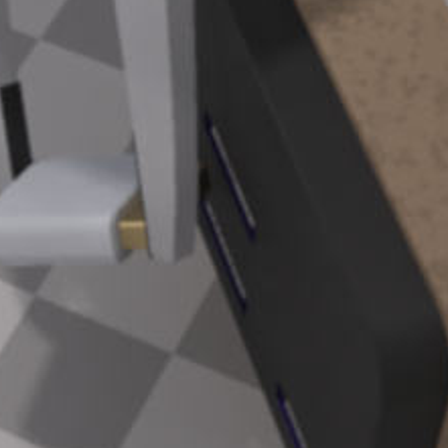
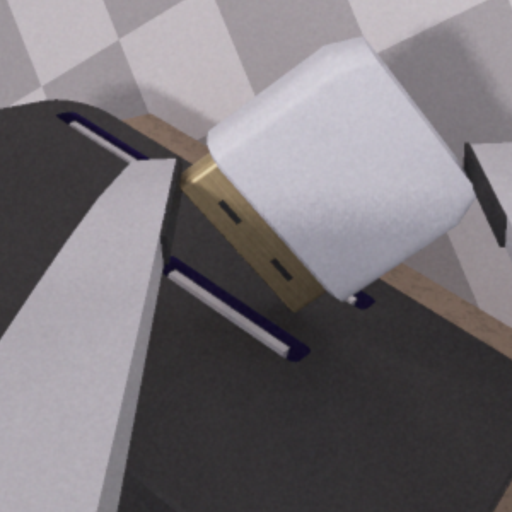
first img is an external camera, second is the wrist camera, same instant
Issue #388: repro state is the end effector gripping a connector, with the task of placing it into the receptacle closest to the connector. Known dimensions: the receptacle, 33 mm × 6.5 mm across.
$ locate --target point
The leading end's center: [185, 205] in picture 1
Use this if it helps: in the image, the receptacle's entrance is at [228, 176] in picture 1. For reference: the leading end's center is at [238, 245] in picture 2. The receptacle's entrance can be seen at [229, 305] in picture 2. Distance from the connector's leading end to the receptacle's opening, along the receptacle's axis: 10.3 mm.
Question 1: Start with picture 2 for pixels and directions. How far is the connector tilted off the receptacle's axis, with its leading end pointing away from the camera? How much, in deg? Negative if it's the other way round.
-8
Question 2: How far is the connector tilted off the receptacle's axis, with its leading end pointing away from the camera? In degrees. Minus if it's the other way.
-8
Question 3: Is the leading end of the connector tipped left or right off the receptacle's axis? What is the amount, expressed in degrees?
left, 34°
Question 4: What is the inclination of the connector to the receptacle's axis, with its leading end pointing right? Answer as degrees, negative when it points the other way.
-34
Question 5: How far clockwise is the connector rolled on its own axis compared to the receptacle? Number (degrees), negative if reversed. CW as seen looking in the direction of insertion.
-34
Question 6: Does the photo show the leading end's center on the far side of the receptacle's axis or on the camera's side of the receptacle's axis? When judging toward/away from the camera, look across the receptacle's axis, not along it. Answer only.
far side
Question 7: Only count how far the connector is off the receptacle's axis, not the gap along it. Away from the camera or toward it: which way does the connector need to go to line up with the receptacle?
toward
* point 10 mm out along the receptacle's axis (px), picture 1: [182, 186]
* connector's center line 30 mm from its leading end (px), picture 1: [50, 208]
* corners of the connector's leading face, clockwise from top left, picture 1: [207, 161], [211, 189], [161, 251], [156, 222]
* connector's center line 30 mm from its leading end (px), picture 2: [377, 147]
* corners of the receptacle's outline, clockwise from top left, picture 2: [148, 263], [170, 253], [313, 350], [294, 364]
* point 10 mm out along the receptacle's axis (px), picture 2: [245, 259]
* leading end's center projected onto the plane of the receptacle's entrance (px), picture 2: [222, 292]
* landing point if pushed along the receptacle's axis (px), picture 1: [233, 194]
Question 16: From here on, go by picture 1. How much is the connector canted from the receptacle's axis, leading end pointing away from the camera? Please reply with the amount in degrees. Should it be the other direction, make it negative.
-33
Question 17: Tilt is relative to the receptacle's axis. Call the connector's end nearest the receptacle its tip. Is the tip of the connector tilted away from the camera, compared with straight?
No
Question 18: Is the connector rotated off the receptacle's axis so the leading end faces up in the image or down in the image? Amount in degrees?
down, 10°
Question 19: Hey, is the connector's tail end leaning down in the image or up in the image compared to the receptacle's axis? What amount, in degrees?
up, 10°
